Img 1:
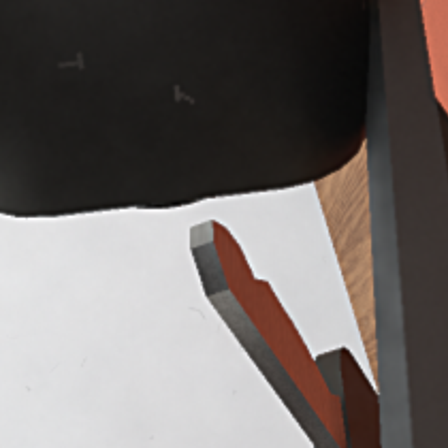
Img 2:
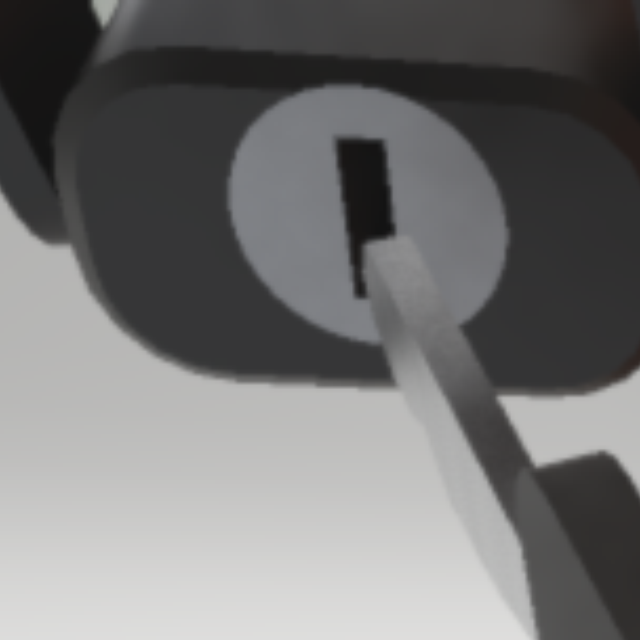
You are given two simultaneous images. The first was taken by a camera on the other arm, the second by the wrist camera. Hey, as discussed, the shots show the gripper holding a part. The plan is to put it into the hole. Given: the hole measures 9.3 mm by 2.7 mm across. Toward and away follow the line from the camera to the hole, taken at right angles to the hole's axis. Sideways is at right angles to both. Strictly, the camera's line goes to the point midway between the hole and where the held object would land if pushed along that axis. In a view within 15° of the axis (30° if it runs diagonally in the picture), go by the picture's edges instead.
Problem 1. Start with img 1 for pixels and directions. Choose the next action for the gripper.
Swing the part's back end 22° left, pivoting on its tip. Roll it 5° clockwise, as seen from its back end. Move the part 2.4 mm left and 1.0 mm away from the camera. Then push it straight in.
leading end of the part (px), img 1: (201, 233)
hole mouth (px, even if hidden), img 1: (163, 147)
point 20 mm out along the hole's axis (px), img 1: (183, 312)
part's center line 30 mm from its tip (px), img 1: (326, 415)
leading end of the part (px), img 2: (389, 291)
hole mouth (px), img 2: (369, 220)
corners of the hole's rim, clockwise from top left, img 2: (333, 135), (385, 138), (403, 300), (354, 298)
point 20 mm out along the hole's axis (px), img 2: (311, 418)
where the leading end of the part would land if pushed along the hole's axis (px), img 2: (411, 206)
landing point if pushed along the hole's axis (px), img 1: (193, 151)
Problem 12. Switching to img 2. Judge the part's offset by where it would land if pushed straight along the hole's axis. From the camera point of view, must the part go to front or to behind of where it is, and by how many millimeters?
To behind, 1.7 mm
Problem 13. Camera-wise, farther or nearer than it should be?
Nearer
